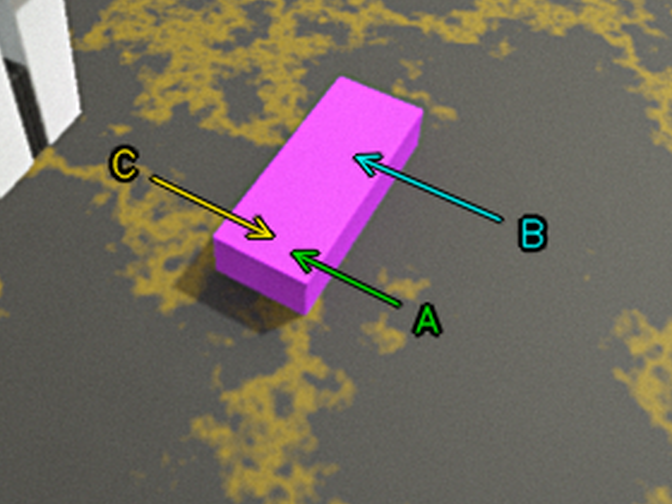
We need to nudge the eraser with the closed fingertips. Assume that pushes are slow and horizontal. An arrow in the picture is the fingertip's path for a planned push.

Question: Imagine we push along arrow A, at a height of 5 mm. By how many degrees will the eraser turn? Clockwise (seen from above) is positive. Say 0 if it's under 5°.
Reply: 21
